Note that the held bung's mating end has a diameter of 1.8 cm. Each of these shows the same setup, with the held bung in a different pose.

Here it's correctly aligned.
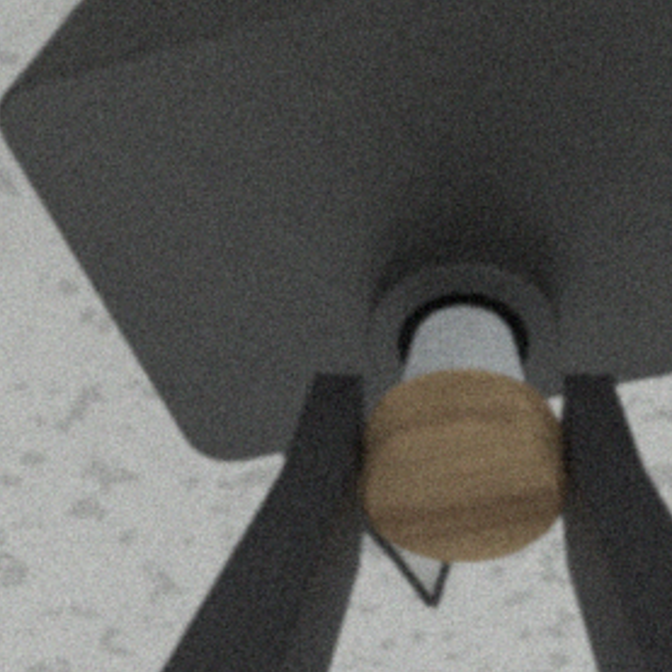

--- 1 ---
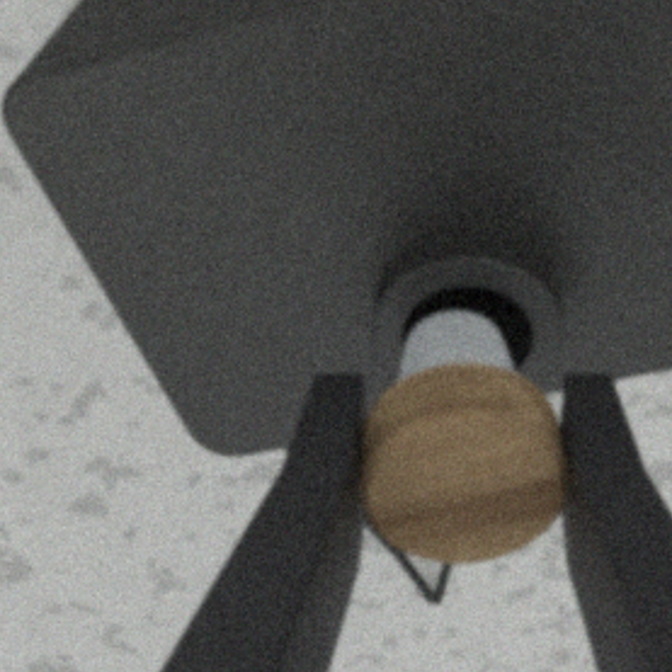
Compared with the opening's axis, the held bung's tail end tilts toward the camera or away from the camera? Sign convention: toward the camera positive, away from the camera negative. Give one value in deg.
4

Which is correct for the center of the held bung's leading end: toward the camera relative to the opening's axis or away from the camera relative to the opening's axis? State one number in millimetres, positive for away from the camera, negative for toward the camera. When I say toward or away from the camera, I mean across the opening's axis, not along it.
2

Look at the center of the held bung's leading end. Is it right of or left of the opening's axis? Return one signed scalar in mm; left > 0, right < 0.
2

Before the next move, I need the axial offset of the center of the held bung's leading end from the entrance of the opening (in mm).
1 mm

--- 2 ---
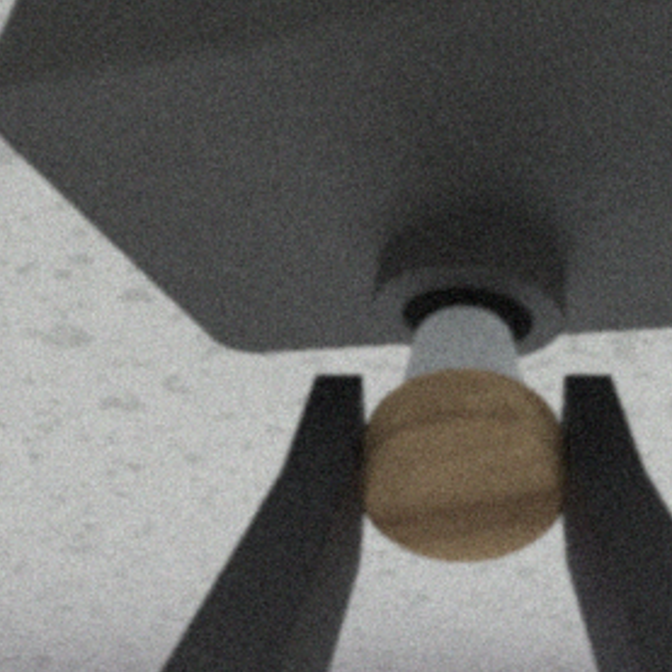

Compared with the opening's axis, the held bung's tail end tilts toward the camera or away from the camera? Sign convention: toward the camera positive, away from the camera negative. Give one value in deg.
23

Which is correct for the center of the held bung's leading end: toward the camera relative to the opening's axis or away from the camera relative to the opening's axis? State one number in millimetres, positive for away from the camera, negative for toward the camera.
2

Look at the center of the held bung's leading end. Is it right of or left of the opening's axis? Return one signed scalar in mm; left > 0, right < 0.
0

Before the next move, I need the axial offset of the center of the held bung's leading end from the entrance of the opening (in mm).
3 mm

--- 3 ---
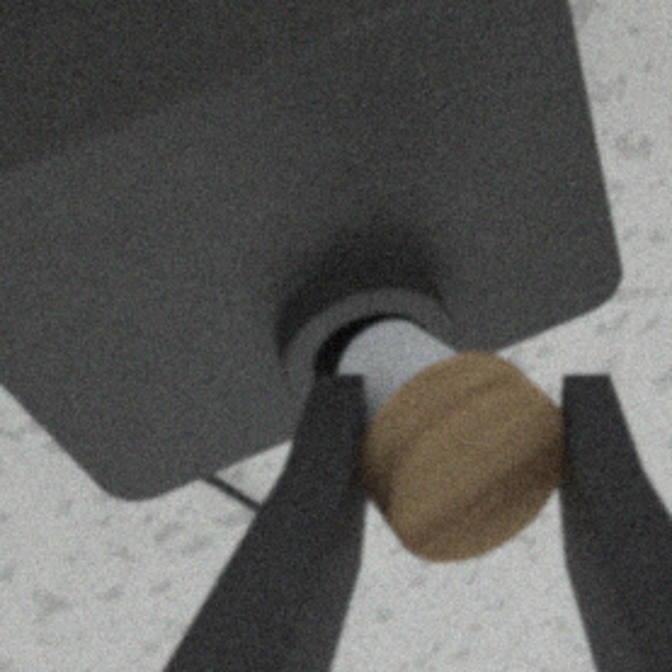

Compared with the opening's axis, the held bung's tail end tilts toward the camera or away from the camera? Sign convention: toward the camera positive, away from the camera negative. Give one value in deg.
10

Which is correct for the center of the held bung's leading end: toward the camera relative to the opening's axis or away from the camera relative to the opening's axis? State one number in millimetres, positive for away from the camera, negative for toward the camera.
-11

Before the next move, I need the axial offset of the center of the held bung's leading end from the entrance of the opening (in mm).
11 mm

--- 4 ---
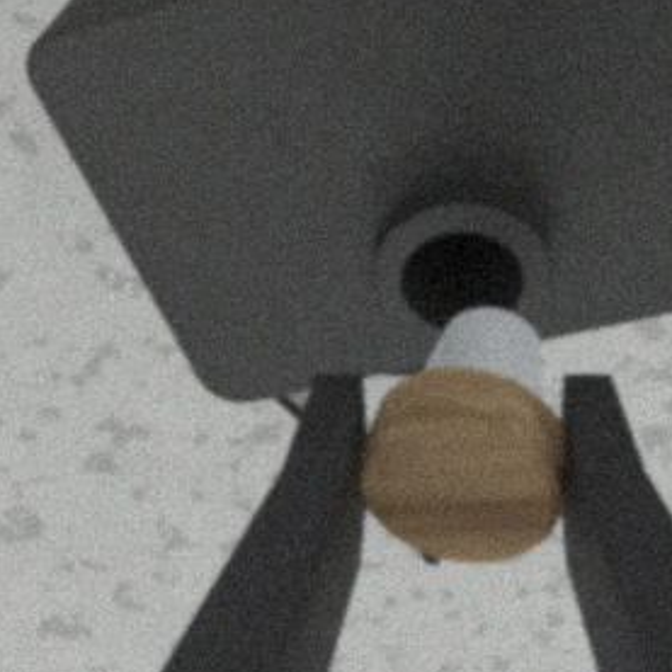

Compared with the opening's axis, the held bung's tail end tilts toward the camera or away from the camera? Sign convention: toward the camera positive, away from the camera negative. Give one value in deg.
0

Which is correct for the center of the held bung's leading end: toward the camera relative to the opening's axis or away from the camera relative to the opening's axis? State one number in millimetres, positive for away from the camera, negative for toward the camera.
2

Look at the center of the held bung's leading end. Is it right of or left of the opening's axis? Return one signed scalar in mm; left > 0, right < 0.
-4

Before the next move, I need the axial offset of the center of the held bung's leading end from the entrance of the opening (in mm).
13 mm

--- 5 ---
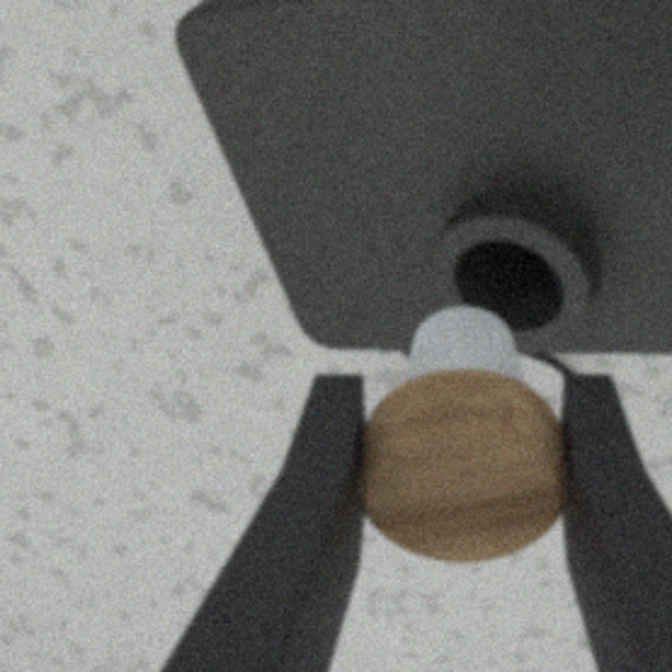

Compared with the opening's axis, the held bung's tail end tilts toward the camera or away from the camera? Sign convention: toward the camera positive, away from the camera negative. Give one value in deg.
9

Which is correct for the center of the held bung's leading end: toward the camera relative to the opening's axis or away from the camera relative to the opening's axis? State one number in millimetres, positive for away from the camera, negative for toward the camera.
-7

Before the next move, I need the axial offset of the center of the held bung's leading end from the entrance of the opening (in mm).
23 mm

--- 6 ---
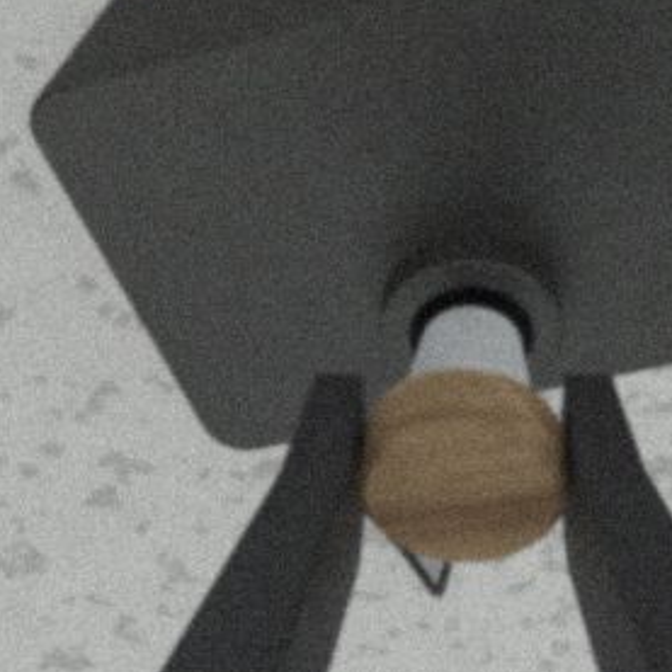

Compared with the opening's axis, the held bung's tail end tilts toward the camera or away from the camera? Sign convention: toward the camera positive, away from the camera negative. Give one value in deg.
0

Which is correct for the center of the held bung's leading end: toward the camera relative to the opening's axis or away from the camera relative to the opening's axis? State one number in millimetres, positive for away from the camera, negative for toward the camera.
-4

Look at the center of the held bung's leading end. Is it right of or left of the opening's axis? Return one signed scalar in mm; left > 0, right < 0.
0

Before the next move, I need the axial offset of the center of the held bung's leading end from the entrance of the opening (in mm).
6 mm

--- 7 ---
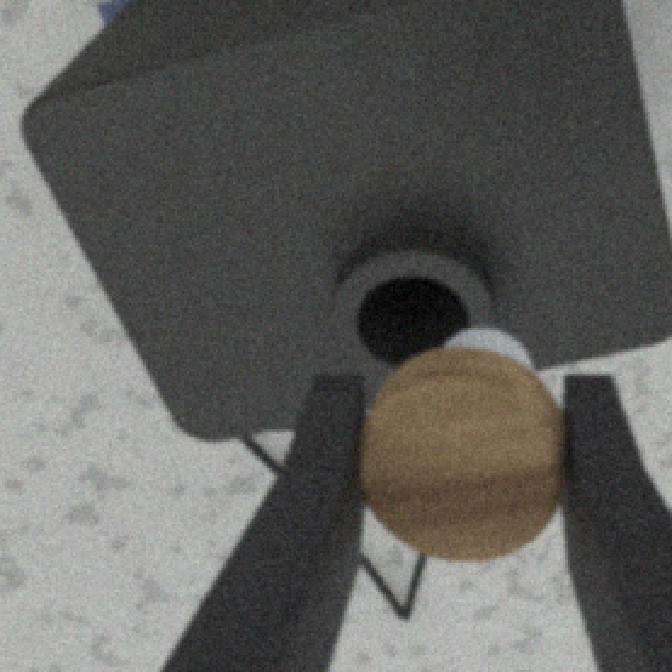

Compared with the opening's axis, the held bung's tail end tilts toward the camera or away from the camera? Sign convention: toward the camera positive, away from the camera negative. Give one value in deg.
12

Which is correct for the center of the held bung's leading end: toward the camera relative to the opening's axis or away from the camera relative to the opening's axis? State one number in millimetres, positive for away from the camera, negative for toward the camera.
-7

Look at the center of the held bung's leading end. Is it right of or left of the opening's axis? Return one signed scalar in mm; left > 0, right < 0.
-11

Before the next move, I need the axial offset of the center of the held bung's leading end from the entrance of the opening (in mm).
22 mm
